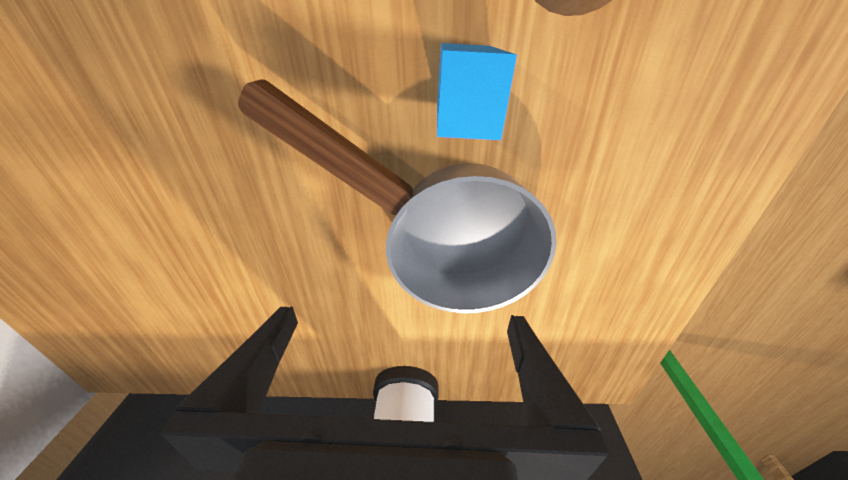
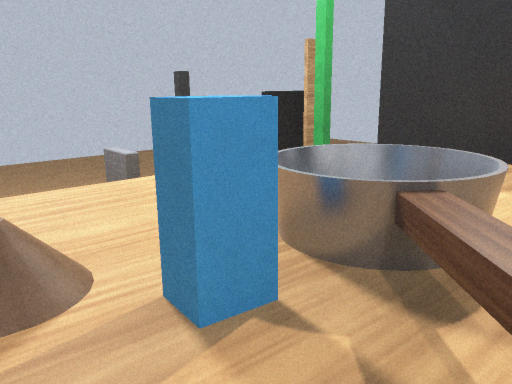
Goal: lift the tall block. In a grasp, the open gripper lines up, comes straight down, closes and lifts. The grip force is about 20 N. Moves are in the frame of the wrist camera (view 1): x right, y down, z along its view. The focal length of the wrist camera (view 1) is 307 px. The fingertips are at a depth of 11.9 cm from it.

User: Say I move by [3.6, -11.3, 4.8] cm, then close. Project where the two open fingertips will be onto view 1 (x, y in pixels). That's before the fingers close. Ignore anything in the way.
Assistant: [397, 88] and [549, 92]

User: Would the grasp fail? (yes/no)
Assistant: no
